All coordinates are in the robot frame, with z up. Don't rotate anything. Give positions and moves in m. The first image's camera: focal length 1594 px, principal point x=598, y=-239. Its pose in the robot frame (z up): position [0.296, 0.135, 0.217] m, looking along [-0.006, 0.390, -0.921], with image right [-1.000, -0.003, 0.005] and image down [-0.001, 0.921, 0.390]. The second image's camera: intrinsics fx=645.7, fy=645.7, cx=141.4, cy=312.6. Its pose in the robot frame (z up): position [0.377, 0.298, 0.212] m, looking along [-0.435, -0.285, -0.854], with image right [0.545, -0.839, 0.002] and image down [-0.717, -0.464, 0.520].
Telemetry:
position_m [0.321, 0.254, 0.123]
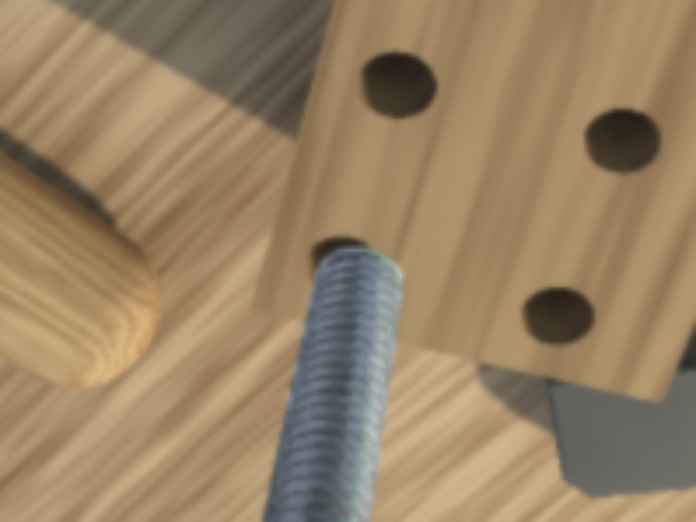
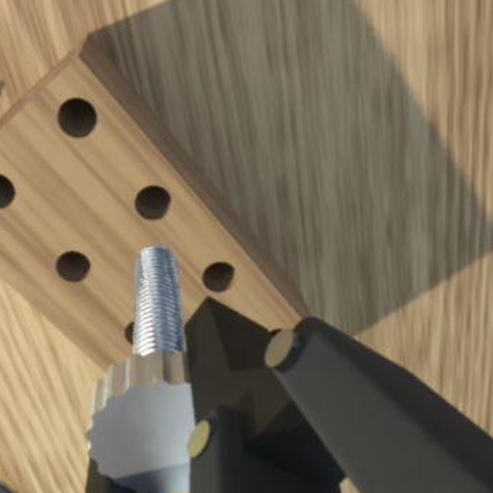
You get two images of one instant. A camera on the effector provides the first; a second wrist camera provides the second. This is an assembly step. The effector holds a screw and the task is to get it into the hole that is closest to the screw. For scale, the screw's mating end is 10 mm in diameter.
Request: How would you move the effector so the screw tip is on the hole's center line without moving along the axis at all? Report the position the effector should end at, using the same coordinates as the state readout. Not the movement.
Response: [0.321, 0.254, 0.123]
